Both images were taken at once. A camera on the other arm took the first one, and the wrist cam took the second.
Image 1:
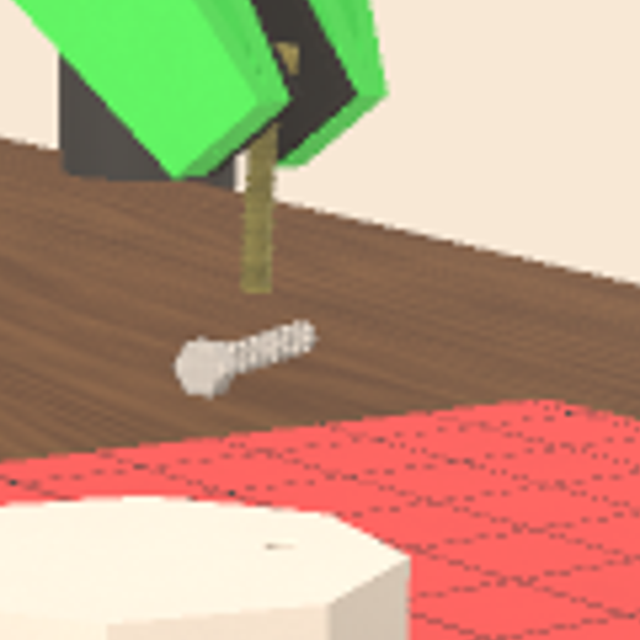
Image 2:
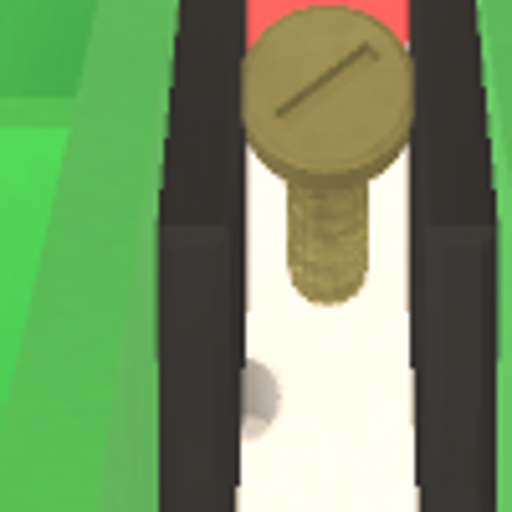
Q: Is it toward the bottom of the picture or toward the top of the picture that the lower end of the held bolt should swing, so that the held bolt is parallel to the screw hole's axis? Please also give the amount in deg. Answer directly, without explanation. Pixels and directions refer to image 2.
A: Up, 3°
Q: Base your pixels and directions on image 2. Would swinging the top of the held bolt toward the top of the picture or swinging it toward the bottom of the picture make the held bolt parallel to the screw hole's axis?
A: Down
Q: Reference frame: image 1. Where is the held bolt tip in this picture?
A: x=255, y=290
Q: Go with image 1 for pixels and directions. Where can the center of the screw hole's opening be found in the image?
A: x=281, y=545
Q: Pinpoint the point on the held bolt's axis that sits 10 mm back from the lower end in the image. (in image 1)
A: x=260, y=180
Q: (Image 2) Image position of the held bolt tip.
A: x=327, y=269
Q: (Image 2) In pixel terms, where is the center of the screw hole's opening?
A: x=239, y=396
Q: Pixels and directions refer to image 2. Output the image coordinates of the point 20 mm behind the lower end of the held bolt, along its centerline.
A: x=327, y=105
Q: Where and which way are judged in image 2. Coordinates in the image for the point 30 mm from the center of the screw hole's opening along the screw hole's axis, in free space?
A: x=219, y=236
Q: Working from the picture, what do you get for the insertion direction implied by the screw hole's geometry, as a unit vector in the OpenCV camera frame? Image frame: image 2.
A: [0.00, 0.27, 0.96]
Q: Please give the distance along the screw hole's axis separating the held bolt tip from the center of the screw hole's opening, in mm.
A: 24.5 mm
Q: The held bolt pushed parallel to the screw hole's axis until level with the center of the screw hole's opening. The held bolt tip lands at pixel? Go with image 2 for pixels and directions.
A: x=329, y=395
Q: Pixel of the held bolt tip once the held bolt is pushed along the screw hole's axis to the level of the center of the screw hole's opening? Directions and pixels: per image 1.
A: x=254, y=551
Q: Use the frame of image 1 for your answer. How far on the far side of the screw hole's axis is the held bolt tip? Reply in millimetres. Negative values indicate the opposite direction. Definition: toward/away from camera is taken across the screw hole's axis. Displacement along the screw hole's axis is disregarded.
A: -2.9
